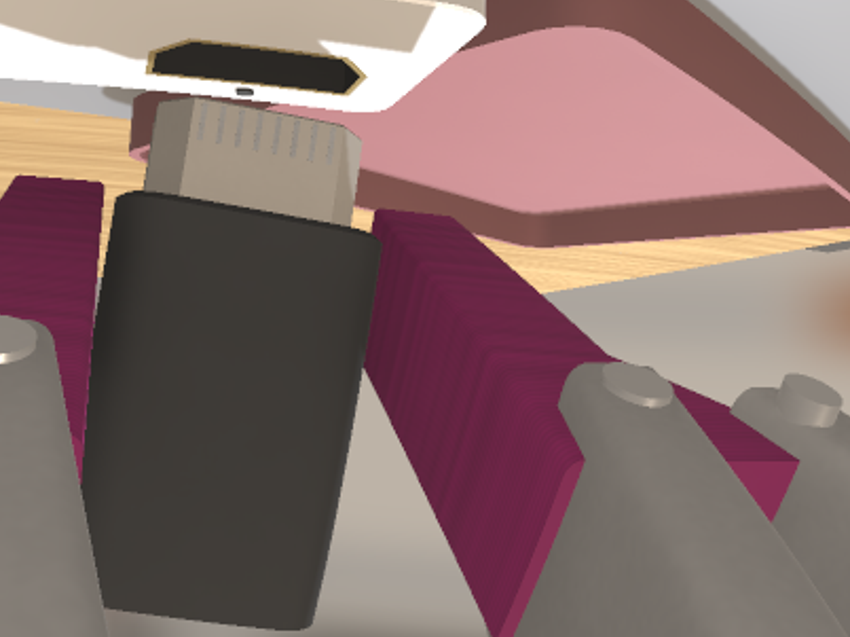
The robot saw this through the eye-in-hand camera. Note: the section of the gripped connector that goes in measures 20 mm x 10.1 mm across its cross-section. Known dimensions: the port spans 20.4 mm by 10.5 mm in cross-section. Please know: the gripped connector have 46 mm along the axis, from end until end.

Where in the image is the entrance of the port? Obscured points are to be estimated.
(258, 67)
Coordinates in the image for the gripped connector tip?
(261, 121)
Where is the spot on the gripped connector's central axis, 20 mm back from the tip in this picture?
(228, 327)
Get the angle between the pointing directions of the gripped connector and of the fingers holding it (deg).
66
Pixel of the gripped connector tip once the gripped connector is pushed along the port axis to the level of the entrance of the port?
(263, 65)
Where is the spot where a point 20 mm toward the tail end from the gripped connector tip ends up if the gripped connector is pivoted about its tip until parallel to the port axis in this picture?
(248, 329)
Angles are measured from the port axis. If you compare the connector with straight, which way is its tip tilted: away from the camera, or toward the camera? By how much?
Toward the camera, 2 degrees
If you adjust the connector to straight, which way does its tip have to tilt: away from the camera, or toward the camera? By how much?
Away from the camera, 2 degrees
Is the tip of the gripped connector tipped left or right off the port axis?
right
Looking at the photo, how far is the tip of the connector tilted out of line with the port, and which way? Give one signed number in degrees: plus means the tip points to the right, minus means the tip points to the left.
5°
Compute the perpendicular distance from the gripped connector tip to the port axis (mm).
1
